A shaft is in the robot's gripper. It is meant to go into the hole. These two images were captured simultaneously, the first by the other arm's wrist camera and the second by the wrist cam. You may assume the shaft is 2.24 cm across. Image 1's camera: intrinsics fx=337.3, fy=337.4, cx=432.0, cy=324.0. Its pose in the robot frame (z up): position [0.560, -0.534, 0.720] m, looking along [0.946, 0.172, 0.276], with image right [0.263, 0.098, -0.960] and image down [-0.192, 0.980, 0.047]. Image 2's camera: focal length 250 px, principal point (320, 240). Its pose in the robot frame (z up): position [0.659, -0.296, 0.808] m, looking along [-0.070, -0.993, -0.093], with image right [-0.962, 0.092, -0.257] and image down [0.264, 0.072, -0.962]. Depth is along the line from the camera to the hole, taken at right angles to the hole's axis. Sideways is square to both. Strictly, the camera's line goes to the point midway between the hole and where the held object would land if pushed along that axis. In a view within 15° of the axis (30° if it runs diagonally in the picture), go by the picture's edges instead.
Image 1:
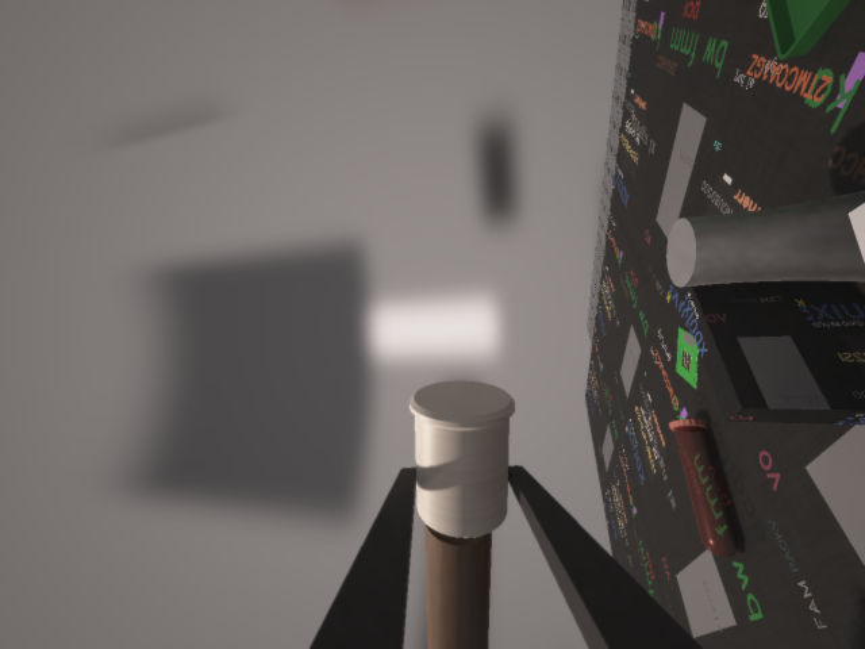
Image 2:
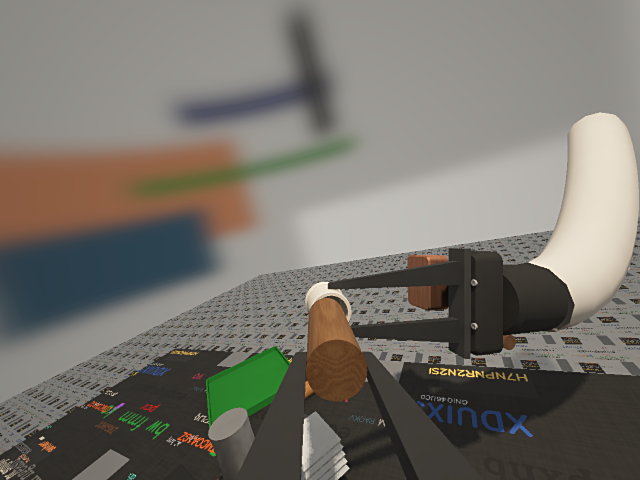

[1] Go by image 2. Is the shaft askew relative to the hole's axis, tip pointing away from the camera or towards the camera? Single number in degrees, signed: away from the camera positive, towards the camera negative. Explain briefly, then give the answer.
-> If it were straight, the shaft would be seen about 18° from end-on
It's seen about 16° from end-on
Its rear end leans 18 - 16 = 2° towards the camera, so its tip points away from the camera
Answer: 2
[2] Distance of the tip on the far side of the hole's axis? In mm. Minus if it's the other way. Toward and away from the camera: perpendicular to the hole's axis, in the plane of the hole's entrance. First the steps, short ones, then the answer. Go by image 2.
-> Image 2: tip at (326, 315), hole at (331, 313)
Image 1: tip at (458, 516), hole at (461, 504)
Let g be the gap along the axis, d the offset away from image 2's camera, and s the offset to the right in image 2
s ≈ -3.5 mm
In image 2 it looks -0.3 mm out along the axis: 0.31 g + 0.95 d + 0.03 s = -0.3
In image 1 it looks 3.7 mm out along the axis: 0.8 g + 0.23 d + 0.55 s = 3.7
Solving: g = 7.8 mm, d = -2.8 mm
Answer: -2.8
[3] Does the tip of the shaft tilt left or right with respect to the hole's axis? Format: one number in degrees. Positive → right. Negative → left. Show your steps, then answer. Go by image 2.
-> Tip at (326, 315)
50 mm back along its center line: (332, 348)
If it were straight, that would be at (341, 348)
The difference has a component of 8.3 px left
At about 2.29 px/mm, that's 8.3 / 2.29 = 3.6 mm
Its rear end leans asin(3.6 / 50) = 4° that way, so its tip points right
Answer: 4
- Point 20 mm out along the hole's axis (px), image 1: (461, 559)
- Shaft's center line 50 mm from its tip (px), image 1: (457, 630)
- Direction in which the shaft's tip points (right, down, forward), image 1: [-0.01, -0.97, -0.23]
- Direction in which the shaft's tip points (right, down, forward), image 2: [-0.03, 0.01, 1.00]
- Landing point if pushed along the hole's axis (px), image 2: (324, 312)
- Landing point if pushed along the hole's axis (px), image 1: (458, 495)
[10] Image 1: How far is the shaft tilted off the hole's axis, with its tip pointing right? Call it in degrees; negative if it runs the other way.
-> 0
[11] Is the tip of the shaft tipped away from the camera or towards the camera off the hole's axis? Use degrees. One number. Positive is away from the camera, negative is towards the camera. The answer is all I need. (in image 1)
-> -5
